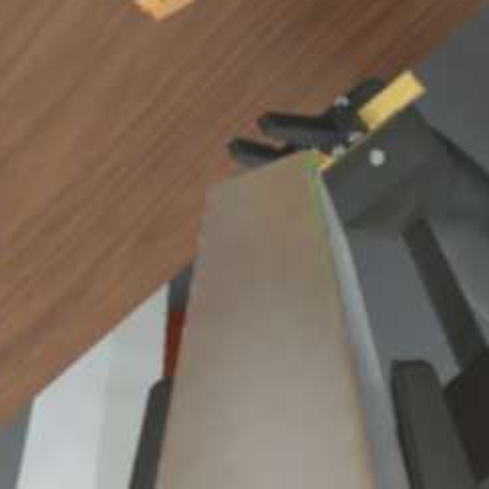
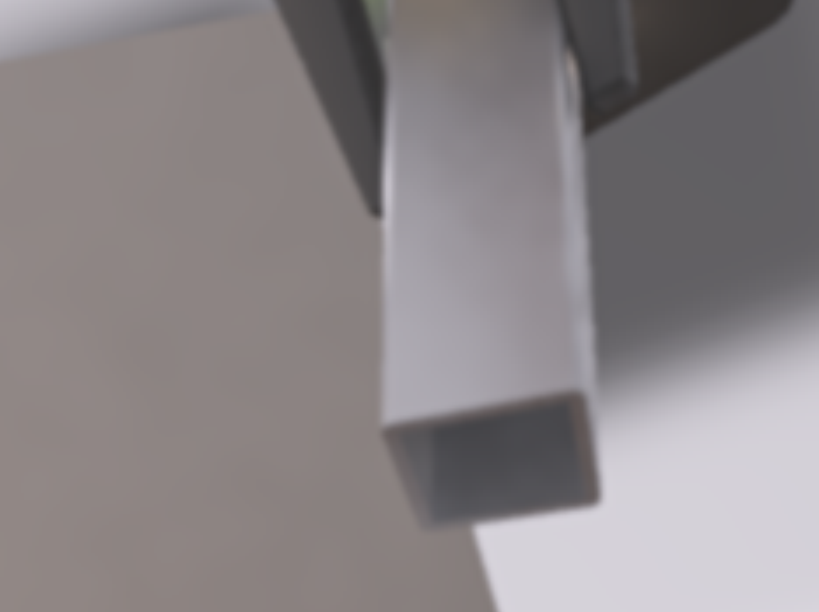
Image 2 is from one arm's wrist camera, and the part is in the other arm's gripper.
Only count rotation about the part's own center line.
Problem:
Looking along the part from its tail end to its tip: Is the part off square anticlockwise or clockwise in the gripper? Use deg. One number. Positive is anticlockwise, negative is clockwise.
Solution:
18
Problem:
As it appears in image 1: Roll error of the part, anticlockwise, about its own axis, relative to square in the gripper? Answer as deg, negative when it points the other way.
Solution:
18
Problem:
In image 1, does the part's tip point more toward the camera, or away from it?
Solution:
away
